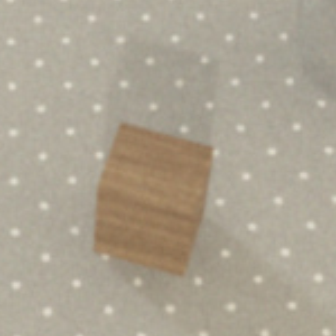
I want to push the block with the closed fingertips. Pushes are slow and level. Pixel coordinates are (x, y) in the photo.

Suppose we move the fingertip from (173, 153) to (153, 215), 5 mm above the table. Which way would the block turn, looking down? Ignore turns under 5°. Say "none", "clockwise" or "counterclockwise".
none

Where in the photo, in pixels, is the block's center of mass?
(152, 200)

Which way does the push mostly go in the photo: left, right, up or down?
down
